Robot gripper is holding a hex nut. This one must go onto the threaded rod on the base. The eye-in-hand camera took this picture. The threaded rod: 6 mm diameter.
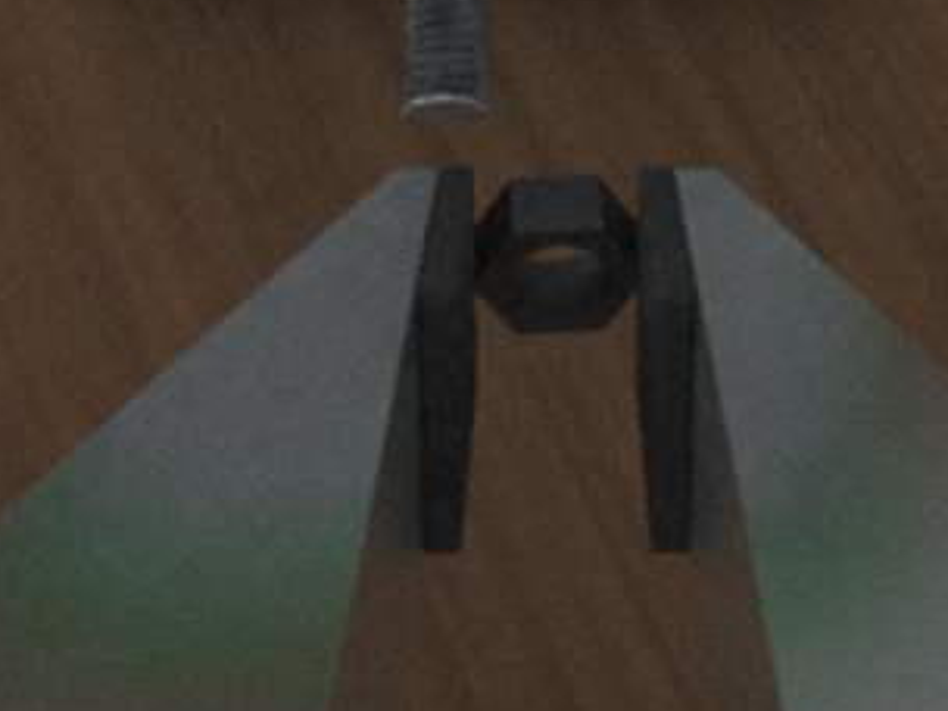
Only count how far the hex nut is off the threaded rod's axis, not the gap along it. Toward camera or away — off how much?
1.1 mm toward the camera.
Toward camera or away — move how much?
1.1 mm away from the camera.
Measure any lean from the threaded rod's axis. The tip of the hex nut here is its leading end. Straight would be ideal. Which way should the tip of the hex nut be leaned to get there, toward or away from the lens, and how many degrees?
Toward the lens, 31°
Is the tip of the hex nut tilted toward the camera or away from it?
away
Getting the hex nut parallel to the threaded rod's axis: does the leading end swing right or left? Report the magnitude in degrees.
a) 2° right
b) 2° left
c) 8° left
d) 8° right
a
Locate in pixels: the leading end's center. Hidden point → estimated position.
(554, 225)
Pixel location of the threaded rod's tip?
(445, 114)
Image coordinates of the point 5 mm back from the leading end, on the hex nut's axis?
(559, 282)
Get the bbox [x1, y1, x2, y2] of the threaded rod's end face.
[402, 101, 488, 126]
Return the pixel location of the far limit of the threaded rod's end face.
(446, 126)
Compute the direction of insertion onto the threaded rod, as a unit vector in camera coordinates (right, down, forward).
[0.00, -0.95, 0.31]
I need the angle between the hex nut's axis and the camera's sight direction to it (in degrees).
46
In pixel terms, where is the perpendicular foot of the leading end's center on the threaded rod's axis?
(443, 228)
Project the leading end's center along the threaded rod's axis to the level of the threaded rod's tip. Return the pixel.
(554, 110)
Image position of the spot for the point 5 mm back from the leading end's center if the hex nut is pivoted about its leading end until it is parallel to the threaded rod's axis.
(554, 300)
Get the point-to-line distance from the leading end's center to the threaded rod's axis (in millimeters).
7.4
